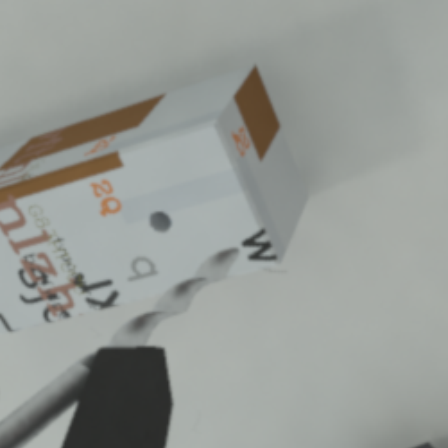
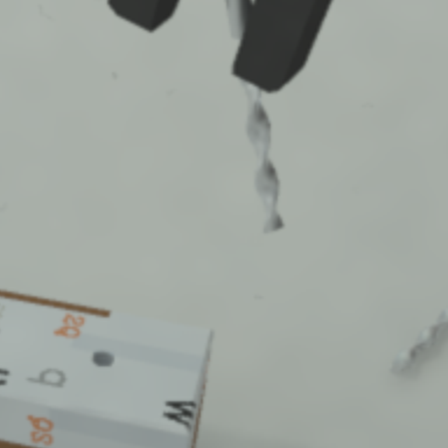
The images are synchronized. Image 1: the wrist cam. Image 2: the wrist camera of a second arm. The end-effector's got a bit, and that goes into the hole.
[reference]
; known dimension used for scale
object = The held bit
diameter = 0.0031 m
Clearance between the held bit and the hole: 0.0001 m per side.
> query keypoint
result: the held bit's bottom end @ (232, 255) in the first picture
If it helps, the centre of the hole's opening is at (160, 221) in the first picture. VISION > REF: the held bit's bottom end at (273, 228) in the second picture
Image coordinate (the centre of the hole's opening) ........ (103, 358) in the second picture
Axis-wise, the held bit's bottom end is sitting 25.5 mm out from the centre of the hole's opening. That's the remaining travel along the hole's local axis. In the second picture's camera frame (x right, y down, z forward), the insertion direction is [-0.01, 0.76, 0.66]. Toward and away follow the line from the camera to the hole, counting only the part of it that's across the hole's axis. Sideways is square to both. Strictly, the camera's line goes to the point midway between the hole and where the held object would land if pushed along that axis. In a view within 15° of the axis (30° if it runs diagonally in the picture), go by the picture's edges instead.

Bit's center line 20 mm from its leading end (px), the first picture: (127, 340)
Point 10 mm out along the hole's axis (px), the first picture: (138, 255)
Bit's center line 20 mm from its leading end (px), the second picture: (251, 87)
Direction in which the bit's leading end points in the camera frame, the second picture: [0.24, 0.84, 0.49]
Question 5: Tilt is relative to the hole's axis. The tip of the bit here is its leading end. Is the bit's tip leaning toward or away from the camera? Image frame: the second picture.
It's leaning toward the camera.
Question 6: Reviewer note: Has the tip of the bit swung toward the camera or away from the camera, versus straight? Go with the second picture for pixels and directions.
The tip has swung 8° toward the camera.
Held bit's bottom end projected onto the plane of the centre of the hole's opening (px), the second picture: (246, 371)
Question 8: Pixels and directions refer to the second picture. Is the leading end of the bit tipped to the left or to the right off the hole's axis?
Right
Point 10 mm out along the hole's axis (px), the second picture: (108, 305)
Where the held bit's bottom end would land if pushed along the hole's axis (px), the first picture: (278, 165)
